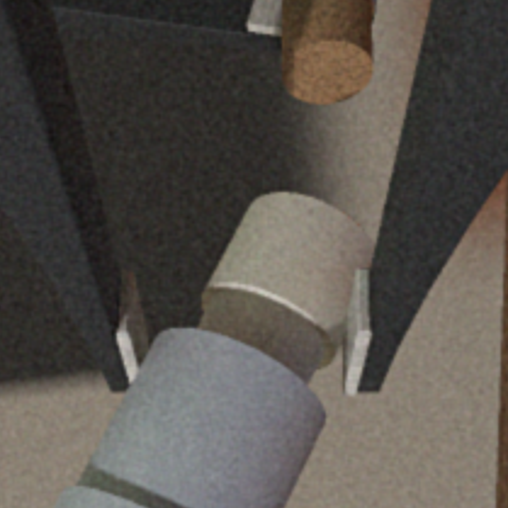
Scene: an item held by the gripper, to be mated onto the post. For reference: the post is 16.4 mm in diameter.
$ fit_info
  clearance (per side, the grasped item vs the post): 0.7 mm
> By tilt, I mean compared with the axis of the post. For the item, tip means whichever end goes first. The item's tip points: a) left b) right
b
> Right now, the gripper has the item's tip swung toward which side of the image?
Right
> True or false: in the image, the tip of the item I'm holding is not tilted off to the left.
True
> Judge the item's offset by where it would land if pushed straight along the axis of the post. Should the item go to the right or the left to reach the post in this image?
The right
